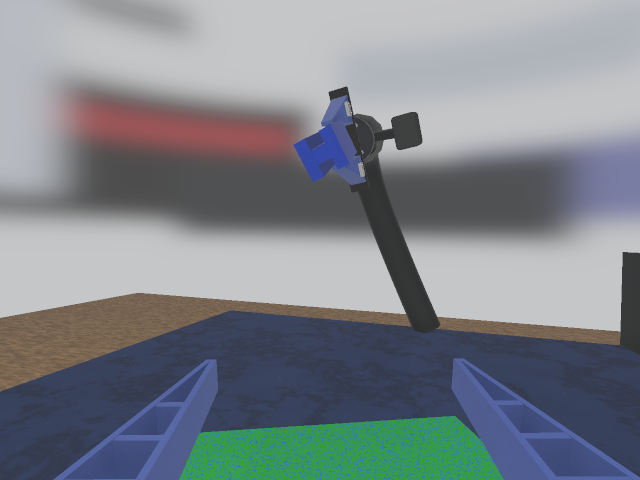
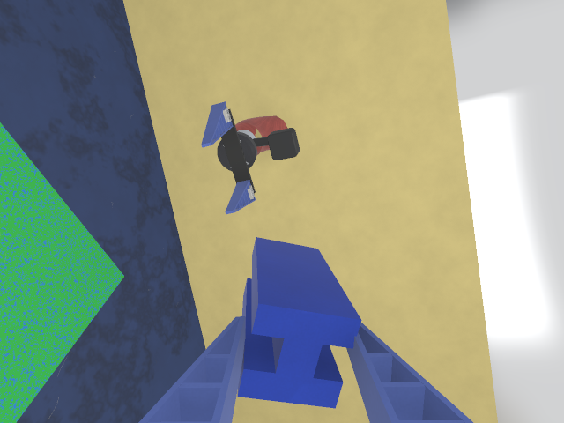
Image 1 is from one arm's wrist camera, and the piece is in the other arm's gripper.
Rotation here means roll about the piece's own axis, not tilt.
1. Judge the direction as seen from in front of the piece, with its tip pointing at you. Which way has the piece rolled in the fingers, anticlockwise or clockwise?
anticlockwise
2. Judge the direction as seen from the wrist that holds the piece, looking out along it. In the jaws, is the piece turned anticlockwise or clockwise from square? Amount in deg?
clockwise, 13°
